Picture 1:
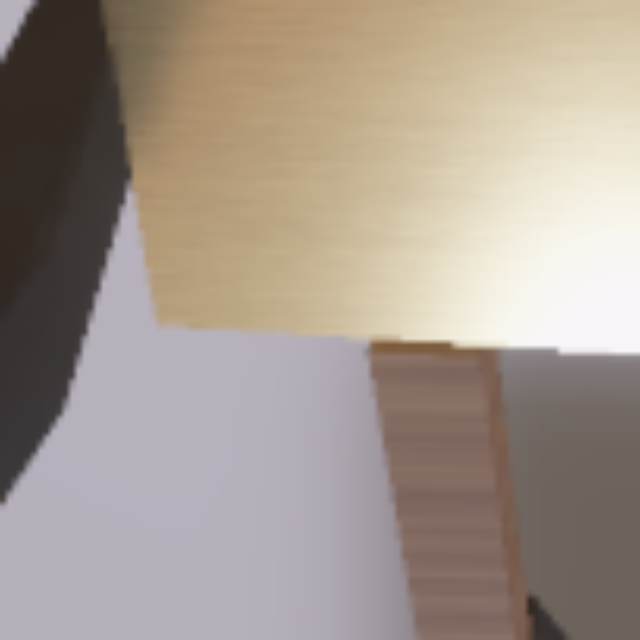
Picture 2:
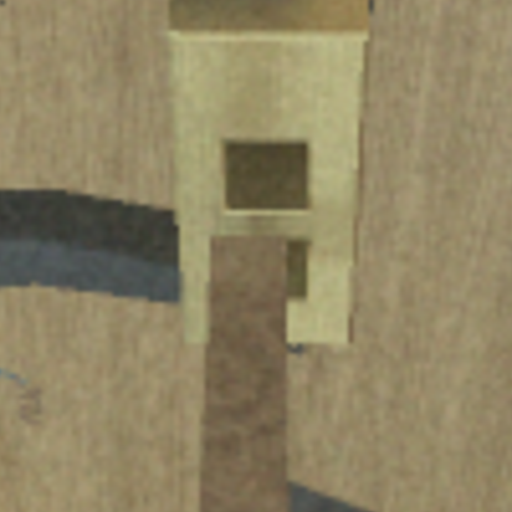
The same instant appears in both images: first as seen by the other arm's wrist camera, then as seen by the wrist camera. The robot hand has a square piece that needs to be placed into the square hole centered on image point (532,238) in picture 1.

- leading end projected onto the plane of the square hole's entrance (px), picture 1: [426, 256]
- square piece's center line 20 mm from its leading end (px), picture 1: [453, 477]
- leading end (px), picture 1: [428, 306]
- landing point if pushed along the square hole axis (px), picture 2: [248, 232]
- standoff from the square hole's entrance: 5.3 mm
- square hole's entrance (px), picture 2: [268, 178]
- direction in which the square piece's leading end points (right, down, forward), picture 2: [-0.02, -0.70, 0.72]
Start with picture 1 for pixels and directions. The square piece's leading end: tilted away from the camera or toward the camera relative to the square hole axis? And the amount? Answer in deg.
0°
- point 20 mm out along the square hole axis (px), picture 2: [266, 303]
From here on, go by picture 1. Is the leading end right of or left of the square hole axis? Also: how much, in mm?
left, 7.5 mm
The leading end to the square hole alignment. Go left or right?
right
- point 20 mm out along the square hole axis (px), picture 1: [533, 417]
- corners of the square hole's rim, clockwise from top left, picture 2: [224, 143], [311, 143], [309, 212], [226, 211]
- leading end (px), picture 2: [247, 263]
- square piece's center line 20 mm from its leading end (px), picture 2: [246, 386]
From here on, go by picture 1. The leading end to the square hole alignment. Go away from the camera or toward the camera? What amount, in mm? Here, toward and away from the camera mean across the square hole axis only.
away, 1.3 mm
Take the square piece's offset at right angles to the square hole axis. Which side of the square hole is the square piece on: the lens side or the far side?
the lens side
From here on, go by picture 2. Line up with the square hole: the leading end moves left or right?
right
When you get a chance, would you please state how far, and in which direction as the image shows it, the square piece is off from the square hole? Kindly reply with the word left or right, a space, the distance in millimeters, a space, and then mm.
left 2.0 mm
